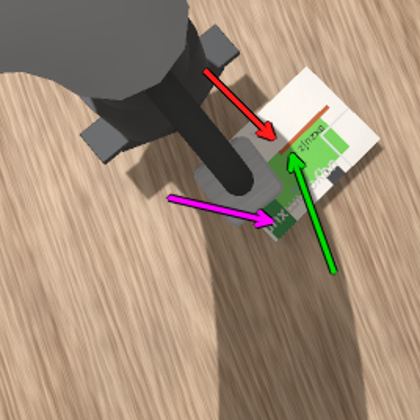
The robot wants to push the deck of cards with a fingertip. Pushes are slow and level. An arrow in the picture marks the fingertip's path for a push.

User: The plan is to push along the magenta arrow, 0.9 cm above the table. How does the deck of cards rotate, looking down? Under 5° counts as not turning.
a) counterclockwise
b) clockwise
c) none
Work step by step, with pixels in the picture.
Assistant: The push goes from (170, 197) to (270, 221).
In the picture, it goes mostly right.
The center of mass is at (291, 155).
The push's line passes below the center of mass.
Pushing right, below the center of mass, turns it counterclockwise.
Answer: a
